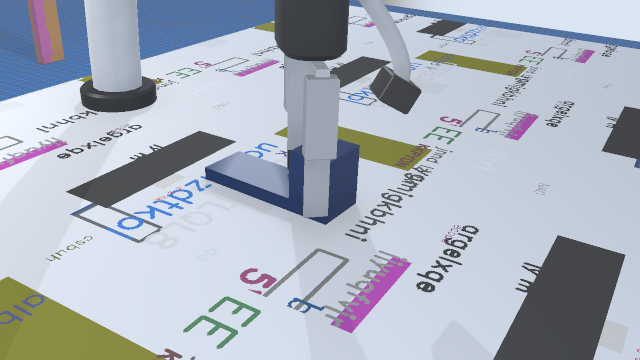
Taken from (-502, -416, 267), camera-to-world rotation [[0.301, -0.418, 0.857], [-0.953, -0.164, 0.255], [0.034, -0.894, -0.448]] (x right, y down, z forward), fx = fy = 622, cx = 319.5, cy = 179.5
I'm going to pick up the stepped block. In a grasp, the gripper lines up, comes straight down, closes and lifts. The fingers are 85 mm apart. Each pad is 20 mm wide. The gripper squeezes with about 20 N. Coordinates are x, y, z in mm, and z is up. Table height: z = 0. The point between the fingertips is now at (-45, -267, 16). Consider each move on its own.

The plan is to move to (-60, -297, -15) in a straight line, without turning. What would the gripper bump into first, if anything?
The stepped block

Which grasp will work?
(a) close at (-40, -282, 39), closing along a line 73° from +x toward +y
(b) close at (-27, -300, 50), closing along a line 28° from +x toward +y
(a)

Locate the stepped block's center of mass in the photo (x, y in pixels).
(300, 178)

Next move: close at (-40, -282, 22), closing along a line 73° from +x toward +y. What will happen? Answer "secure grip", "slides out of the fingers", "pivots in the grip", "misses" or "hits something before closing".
secure grip

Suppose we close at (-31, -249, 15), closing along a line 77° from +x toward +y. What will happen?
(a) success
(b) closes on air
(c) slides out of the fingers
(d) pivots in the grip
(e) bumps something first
e

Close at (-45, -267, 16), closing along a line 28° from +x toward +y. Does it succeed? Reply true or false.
false

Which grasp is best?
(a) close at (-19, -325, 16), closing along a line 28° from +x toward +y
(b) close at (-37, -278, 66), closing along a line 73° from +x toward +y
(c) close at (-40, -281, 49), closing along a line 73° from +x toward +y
(c)

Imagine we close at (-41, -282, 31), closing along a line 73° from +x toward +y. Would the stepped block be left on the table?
No.

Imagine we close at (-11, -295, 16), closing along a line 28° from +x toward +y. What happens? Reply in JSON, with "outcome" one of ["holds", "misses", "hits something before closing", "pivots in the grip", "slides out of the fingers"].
{"outcome": "slides out of the fingers"}

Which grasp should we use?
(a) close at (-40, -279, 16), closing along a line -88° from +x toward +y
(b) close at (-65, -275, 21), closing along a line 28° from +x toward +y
(a)
